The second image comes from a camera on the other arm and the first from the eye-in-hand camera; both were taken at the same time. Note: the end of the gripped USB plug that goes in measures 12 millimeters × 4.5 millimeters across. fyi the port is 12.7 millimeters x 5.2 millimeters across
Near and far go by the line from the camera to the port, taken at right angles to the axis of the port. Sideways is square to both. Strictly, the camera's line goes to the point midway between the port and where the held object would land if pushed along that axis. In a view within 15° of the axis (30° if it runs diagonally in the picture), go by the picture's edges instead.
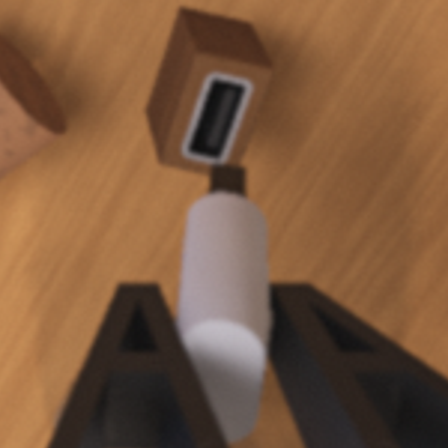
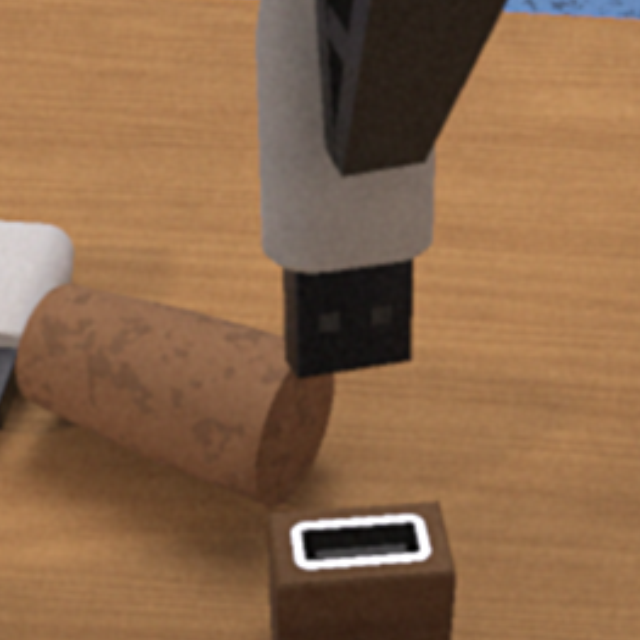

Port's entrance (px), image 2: [360, 541]
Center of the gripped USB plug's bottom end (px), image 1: [224, 205]
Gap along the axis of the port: 22 mm
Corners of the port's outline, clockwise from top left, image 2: [299, 529], [415, 520], [422, 553], [304, 563]
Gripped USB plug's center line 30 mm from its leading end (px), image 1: [220, 335]
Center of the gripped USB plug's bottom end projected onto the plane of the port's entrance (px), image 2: [344, 526]
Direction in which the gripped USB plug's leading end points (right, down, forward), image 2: [-0.01, 0.87, 0.50]

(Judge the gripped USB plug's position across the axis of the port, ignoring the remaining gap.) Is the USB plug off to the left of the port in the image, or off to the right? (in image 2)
It's off to the left.

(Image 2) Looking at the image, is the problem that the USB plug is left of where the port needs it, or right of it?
It's left of it.
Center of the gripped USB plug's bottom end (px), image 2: [348, 362]
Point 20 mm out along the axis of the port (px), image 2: [365, 396]
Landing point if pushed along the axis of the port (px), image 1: [197, 123]

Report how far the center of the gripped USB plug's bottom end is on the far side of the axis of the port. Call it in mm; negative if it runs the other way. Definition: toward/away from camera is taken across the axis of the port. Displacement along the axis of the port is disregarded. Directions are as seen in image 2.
2

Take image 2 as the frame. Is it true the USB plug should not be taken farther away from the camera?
Yes
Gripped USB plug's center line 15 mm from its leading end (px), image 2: [348, 219]

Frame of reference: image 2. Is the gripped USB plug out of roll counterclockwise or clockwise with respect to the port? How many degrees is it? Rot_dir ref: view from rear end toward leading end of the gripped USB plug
Counterclockwise, 11.8°
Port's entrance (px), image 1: [216, 119]

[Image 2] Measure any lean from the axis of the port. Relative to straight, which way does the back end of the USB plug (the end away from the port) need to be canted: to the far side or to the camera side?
Camera side

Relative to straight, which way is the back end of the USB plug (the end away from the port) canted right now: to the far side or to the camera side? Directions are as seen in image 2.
Far side

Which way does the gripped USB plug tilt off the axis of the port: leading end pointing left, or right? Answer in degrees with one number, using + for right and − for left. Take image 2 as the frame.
1.3
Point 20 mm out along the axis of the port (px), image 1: [242, 190]
